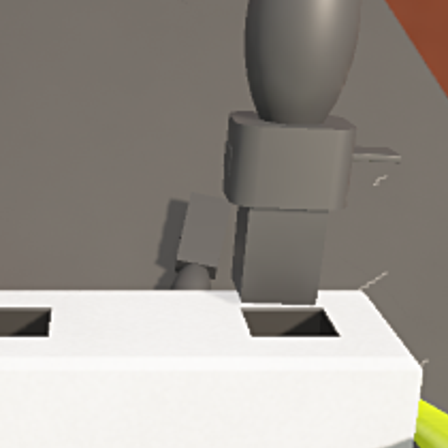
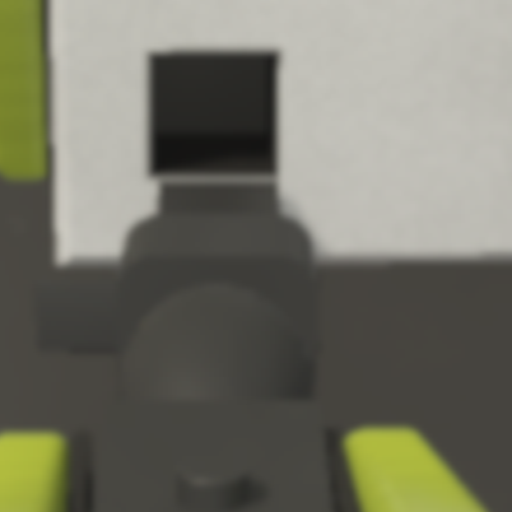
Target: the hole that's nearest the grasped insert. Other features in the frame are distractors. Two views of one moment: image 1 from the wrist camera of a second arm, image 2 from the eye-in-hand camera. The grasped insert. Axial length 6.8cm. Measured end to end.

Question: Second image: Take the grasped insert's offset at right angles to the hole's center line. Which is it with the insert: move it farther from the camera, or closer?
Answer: Move it closer to the camera, 10 mm.
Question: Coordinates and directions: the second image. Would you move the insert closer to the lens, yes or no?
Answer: Yes
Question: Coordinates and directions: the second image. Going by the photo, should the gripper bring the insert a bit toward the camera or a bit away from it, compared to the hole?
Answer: A bit toward the camera, 10 mm.
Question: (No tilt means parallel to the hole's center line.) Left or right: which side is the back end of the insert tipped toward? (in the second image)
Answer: Left
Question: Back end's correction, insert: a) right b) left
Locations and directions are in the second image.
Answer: a
